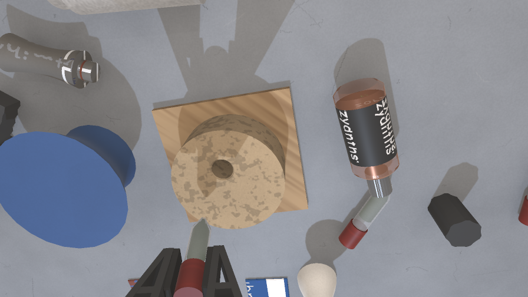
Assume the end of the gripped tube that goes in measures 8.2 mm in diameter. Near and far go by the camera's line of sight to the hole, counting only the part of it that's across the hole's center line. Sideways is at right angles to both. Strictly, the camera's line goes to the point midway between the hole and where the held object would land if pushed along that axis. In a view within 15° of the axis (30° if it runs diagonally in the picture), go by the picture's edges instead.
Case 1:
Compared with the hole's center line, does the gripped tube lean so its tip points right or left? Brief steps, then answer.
Tip at [203, 219]
30 mm back along its center line: [193, 272]
If it were straight, that would be at [183, 271]
The difference has a component of 9.2 px right
At about 2.85 px/mm, that's 9.2 / 2.85 = 3.2 mm
Its back end leans asin(3.2 / 30) = 6° that way, so its tip points left
Answer: Left
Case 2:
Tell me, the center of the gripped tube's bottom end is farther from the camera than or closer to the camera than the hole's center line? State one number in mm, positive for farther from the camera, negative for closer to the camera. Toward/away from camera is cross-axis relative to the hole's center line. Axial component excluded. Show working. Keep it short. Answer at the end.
Tip at [203, 219], hole at [222, 169]
Gap along the axis ≈ 8.3 mm
Pushed straight in, it lands at [207, 207]
Its miss has a component of 40.5 px farther from the camera
Scale that way ≈ 1.89 px/mm
Offset = 40.5 / 1.89 = 21.4 mm
Answer: 21.4
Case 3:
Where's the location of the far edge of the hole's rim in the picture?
[219, 178]
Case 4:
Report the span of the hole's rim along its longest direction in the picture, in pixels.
22
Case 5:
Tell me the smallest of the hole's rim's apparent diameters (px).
19
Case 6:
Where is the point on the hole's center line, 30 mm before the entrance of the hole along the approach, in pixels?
[206, 211]
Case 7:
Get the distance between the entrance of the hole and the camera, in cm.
14.4 cm
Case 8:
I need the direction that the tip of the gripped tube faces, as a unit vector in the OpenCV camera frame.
[-0.05, -0.44, 0.90]
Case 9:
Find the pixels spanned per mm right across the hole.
2.3
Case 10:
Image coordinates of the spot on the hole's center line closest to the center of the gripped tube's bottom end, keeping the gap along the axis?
[218, 179]
